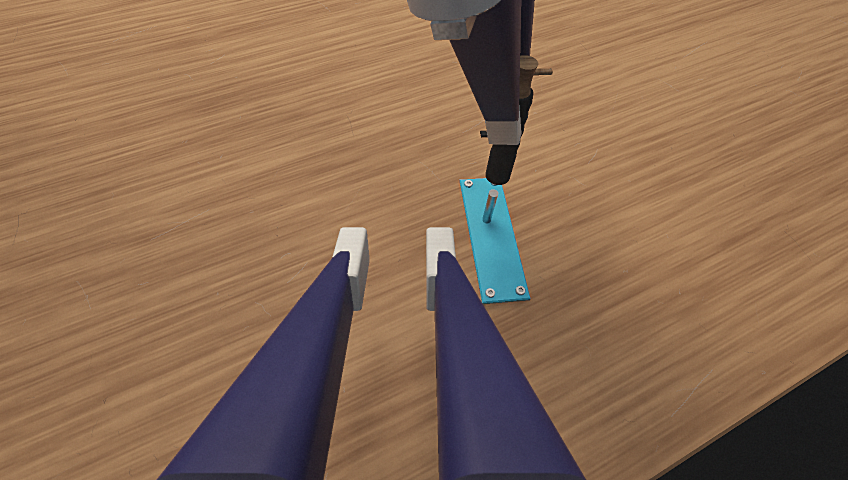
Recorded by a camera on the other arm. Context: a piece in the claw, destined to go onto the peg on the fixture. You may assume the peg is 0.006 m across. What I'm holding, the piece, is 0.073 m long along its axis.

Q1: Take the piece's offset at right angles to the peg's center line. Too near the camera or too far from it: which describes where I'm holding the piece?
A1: Too near the camera.
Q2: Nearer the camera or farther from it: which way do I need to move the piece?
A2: Farther from it.
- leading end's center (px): (497, 176)
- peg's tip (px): (493, 193)
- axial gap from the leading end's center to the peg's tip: 21.0 mm
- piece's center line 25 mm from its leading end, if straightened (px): (505, 145)
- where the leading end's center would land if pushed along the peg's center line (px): (491, 198)
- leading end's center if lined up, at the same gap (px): (499, 170)
